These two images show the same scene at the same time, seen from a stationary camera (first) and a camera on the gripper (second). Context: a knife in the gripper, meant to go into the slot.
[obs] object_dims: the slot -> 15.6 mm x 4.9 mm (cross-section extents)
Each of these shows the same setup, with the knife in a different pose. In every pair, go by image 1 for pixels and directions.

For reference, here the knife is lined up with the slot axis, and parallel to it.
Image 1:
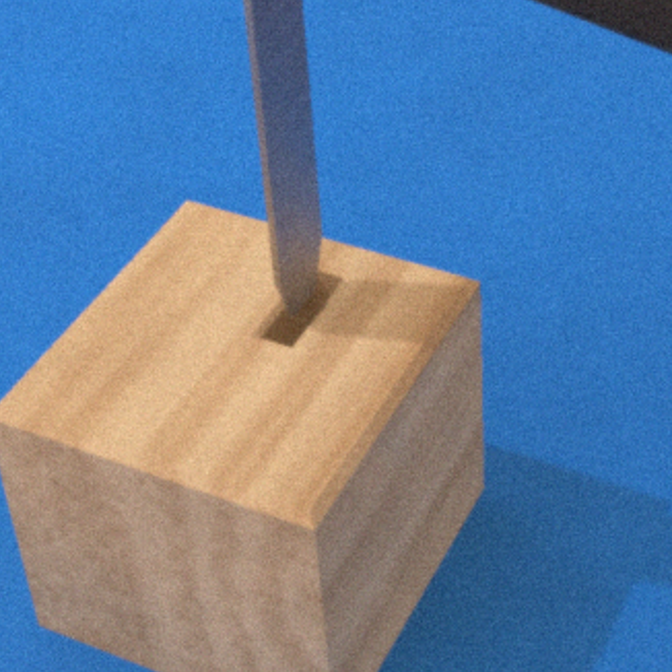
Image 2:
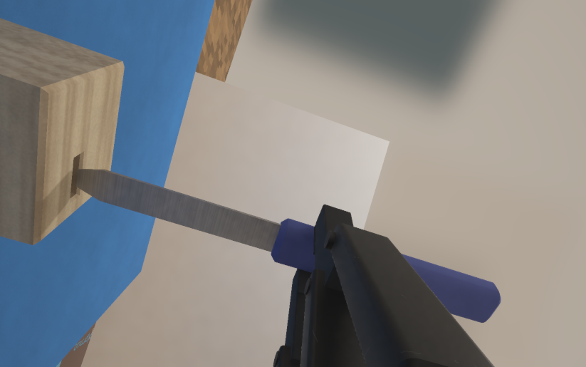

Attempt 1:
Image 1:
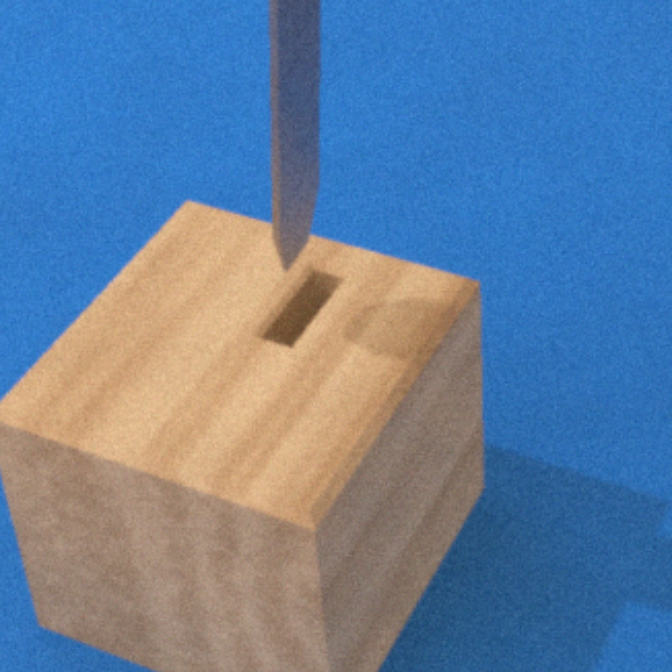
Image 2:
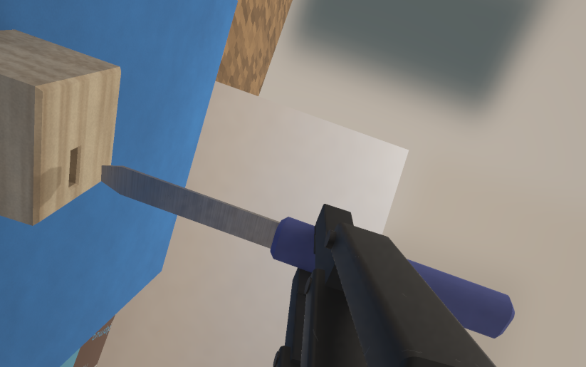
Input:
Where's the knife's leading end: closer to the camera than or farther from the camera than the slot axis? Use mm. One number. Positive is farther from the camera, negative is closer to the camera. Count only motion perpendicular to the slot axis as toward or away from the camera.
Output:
-2.8

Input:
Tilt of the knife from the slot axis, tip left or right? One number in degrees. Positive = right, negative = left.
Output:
-4

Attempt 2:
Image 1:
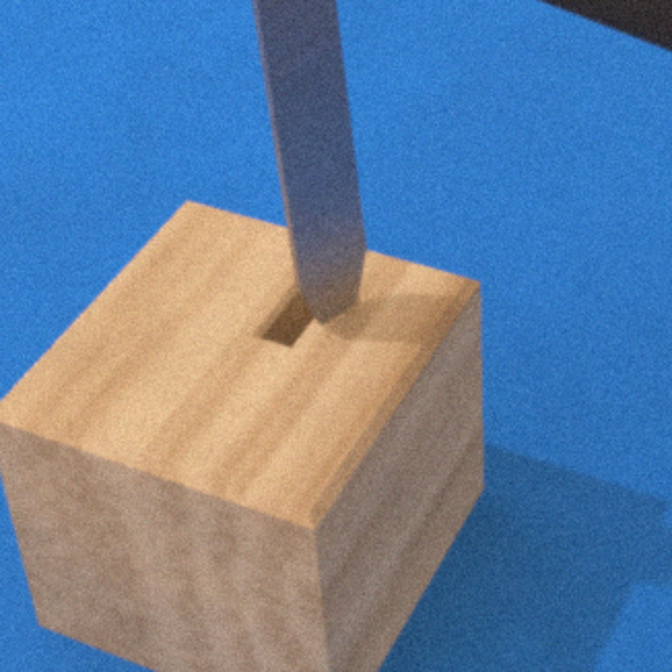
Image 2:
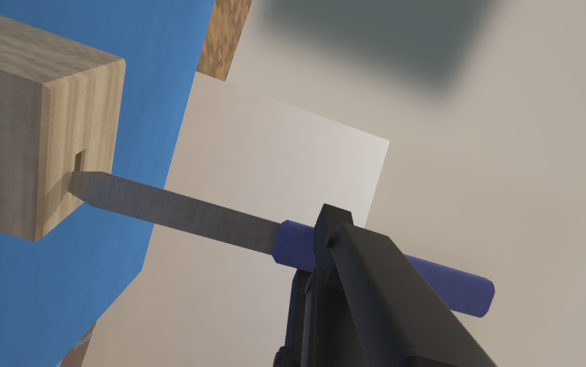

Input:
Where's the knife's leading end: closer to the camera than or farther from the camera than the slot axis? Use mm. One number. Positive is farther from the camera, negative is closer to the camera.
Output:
-3.0

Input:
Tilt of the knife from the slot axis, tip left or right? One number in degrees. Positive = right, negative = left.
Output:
3

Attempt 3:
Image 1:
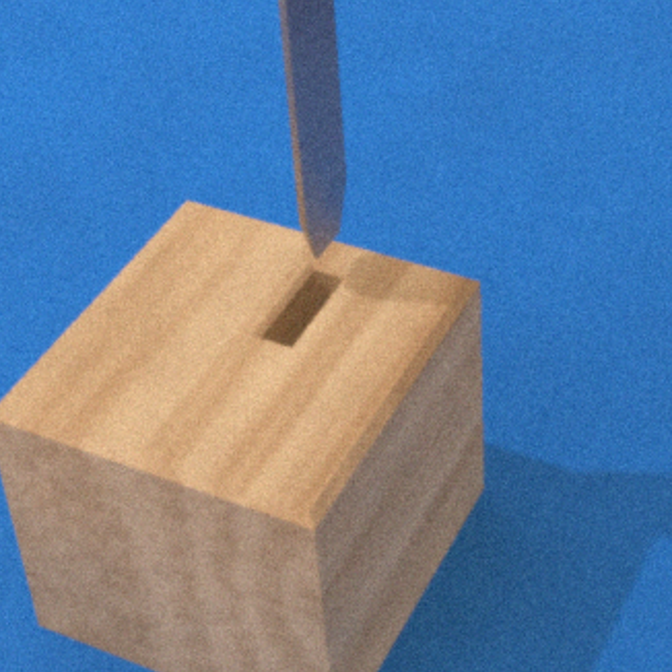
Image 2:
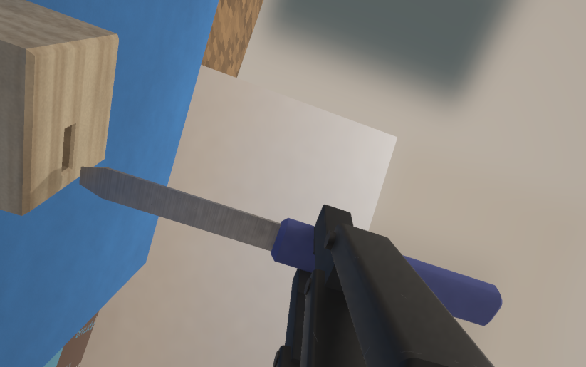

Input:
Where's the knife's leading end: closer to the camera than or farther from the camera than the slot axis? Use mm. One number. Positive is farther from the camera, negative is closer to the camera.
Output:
6.7

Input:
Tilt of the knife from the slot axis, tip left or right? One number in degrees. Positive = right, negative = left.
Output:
0
